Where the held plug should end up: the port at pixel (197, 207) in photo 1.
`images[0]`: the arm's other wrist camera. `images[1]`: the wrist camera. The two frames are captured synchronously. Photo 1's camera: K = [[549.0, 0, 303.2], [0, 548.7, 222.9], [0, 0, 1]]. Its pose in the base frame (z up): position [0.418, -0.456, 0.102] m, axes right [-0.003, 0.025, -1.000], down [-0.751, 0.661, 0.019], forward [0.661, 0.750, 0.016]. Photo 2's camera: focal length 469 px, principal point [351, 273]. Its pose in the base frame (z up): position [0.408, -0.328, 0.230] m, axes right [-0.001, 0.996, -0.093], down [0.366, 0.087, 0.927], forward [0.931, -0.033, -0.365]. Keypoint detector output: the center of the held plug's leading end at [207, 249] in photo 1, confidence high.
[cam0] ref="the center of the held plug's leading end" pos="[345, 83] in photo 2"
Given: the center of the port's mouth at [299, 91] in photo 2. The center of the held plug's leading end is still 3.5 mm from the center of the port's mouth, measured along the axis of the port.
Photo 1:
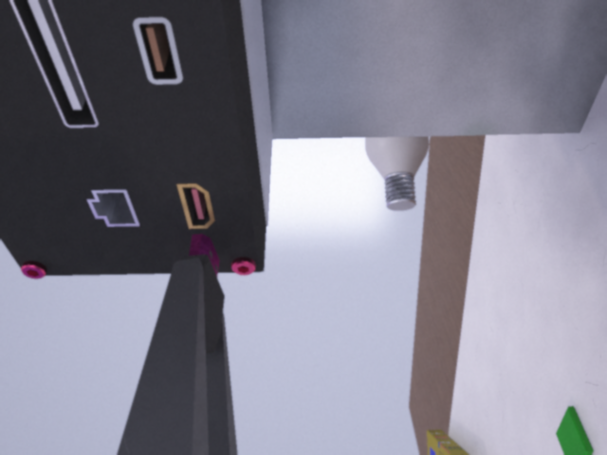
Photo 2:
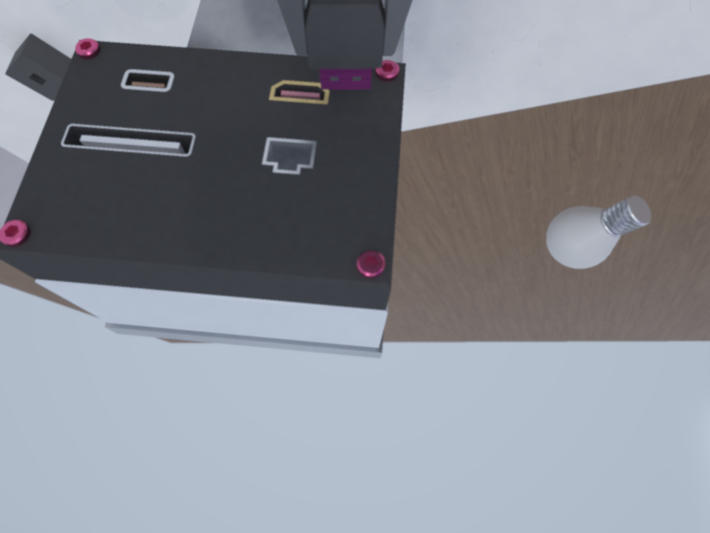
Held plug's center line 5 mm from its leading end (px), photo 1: [205, 264]
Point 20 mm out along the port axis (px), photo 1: [186, 268]
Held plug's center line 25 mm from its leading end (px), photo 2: [344, 4]
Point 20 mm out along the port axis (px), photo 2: [291, 34]
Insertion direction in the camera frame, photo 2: [0.00, 0.37, 0.93]
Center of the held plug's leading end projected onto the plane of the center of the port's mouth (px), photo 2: [345, 92]
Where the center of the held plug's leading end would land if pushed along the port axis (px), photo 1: [208, 239]
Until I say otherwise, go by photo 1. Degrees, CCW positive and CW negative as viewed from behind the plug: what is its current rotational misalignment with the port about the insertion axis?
6°
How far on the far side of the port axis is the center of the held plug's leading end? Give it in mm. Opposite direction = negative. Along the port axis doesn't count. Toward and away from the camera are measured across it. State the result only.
12.7
